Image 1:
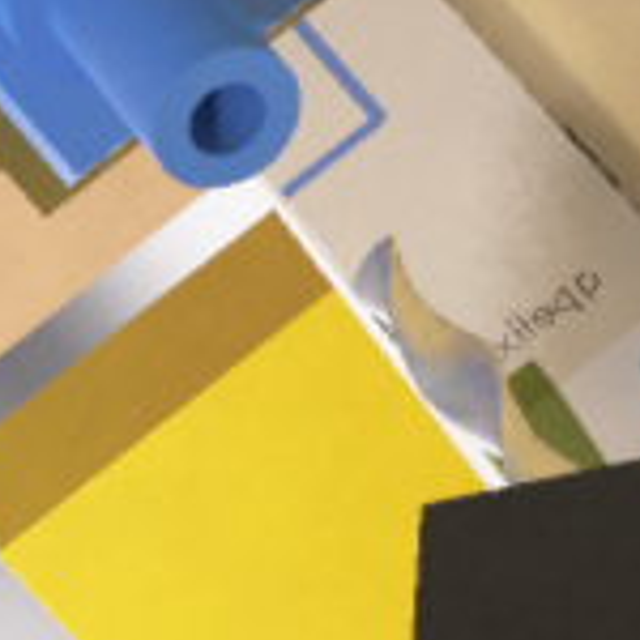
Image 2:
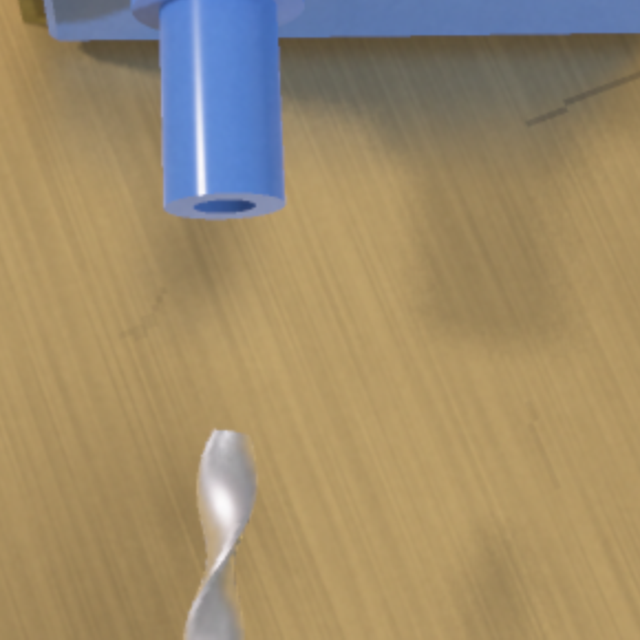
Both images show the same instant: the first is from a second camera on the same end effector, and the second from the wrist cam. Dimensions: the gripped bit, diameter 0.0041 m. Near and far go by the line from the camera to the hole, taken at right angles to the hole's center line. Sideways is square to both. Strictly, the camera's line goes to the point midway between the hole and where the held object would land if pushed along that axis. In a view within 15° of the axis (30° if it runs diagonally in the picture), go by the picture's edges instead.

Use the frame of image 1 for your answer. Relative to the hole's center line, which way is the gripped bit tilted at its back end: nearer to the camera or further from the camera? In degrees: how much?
further, 6.9°
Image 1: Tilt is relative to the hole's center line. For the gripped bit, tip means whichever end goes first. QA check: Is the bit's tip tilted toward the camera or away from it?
The tip is tilted 6.9° toward the camera.
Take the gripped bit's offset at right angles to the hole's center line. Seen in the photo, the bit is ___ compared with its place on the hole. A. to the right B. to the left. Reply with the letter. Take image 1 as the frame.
A
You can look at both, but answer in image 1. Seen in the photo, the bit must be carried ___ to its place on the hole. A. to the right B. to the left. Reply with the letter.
B
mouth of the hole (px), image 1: x=227, y=119
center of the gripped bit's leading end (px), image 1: x=373, y=268
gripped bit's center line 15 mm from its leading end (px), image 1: x=535, y=465
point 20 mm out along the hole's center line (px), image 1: x=402, y=330
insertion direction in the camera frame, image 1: [-0.51, -0.58, 0.64]
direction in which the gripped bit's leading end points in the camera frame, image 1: [-0.54, -0.64, 0.54]
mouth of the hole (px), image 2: x=224, y=206
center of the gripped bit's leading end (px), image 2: x=231, y=433
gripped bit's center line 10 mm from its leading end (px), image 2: x=218, y=587
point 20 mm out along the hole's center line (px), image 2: x=234, y=502
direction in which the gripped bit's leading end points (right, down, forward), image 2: [0.08, -0.96, 0.28]
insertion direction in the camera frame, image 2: [-0.04, -0.96, 0.27]
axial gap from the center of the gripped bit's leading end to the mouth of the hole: 15.5 mm
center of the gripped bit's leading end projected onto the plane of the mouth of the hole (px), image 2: x=224, y=209
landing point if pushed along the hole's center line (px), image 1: x=240, y=110
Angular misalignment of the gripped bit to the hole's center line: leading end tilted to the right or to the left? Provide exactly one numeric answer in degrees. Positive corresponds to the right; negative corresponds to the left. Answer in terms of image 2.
6.9
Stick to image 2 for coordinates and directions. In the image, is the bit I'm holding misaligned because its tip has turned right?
Yes
